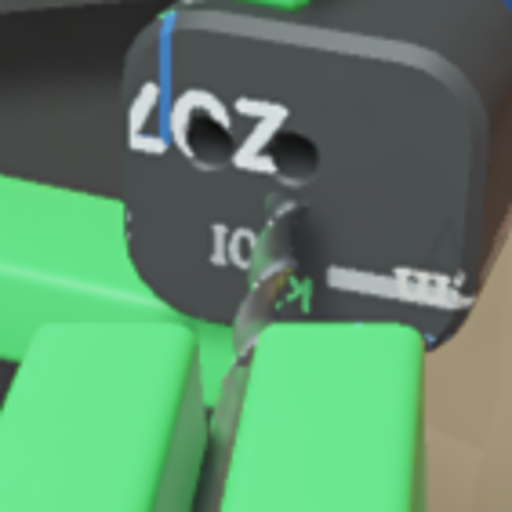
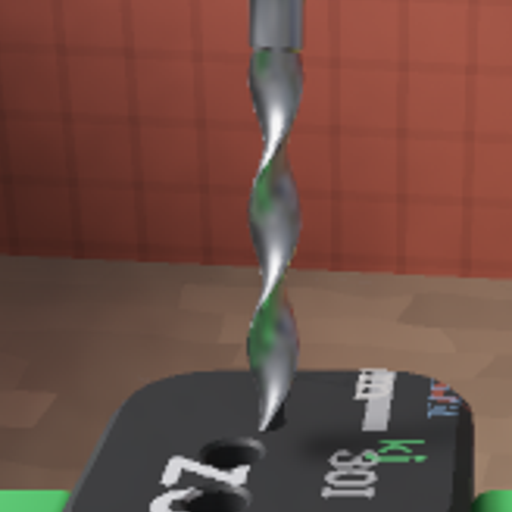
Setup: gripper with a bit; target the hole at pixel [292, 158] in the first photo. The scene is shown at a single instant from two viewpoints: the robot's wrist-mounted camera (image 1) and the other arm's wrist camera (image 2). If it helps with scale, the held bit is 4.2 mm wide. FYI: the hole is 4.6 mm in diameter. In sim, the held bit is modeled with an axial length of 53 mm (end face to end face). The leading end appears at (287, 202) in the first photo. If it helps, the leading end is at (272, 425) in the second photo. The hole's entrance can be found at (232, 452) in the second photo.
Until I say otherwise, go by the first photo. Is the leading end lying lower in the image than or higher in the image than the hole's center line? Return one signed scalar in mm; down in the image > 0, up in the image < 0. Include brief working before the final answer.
Leading end at (287, 202), hole at (292, 158)
Gap along the axis ≈ 2.3 mm
Pushed straight in, it lands at (295, 192)
Its miss has a component of 34.2 px down in the image
Scale that way ≈ 10.25 px/mm
Offset = 34.2 / 10.25 = 3.3 mm
Answer: 3.3
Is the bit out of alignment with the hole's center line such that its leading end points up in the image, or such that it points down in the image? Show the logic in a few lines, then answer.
Leading end at (287, 202)
20 mm back along its center line: (261, 322)
If it were straight, that would be at (210, 304)
The difference has a component of 15.9 px down in the image
At about 11.11 px/mm, that's 15.9 / 11.11 = 1.4 mm
Its tail end leans asin(1.4 / 20) = 4° that way, so its leading end points up in the image
Answer: up
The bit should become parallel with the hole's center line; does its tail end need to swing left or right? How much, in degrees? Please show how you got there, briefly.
Leading end at (287, 202)
20 mm back along its center line: (261, 322)
If it were straight, that would be at (210, 304)
The difference has a component of 48.7 px right
At about 11.99 px/mm, that's 48.7 / 11.99 = 4.1 mm
Its tail end leans asin(4.1 / 20) = 12° that way, so its leading end points left
Answer: 12° left
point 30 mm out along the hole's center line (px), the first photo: (170, 311)
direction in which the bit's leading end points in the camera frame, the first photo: [0.01, -0.53, 0.85]
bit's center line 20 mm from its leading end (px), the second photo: (275, 173)
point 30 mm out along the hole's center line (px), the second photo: (197, 81)
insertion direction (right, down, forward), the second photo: [0.00, 0.89, 0.46]
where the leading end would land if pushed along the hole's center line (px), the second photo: (274, 450)
